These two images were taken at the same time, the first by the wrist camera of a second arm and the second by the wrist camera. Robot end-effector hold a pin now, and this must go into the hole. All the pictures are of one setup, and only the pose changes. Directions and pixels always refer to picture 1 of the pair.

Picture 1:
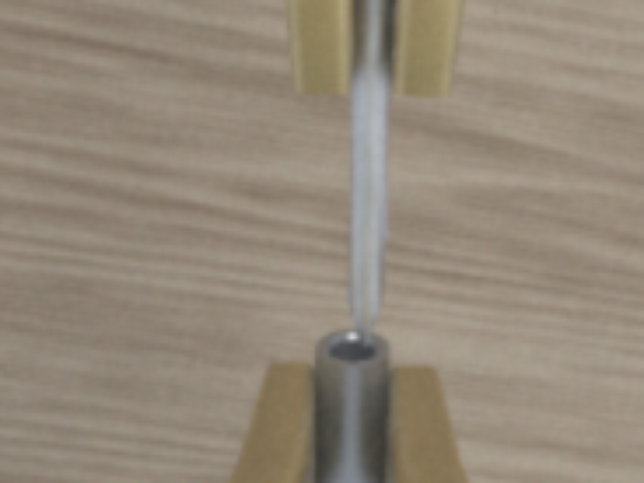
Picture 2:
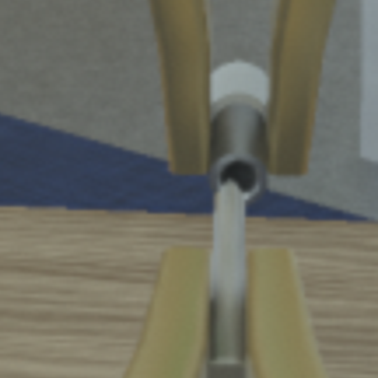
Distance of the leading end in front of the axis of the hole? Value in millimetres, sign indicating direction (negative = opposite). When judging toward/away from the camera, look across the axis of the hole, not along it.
0
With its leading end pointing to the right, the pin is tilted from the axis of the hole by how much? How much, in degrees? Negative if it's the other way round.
0
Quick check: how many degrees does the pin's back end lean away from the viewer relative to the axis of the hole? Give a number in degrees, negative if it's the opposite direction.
0

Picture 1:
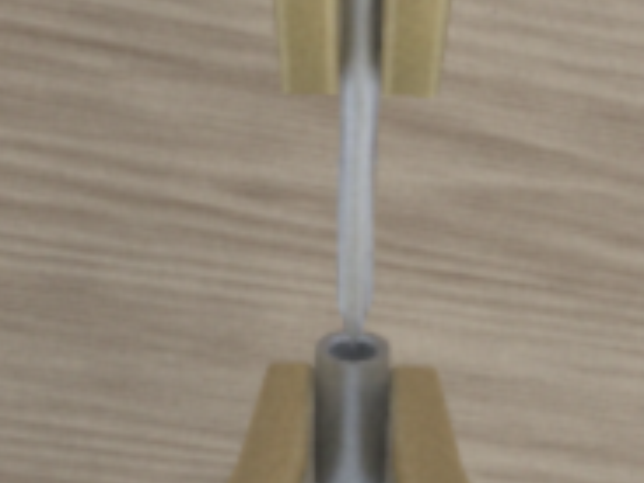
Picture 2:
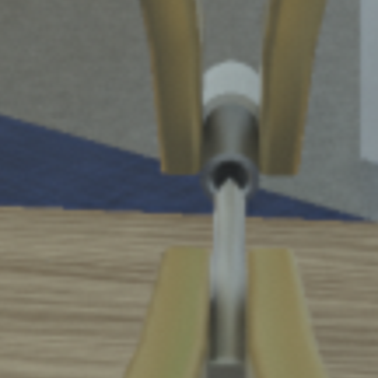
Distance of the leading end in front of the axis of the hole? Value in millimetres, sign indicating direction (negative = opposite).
0
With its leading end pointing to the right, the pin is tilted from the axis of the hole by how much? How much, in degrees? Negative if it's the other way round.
0
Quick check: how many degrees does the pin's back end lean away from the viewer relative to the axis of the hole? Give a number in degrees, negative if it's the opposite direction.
0

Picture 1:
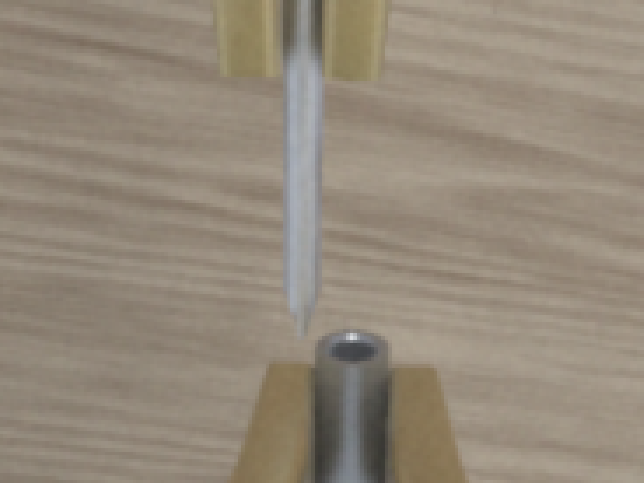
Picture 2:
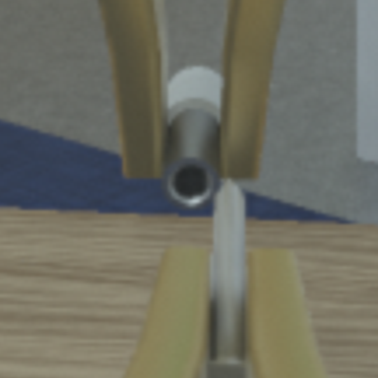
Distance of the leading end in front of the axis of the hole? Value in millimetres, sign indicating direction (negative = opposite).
2
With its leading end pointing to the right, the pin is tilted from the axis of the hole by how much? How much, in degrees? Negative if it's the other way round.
0
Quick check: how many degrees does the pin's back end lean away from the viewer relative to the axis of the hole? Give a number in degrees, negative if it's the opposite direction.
0
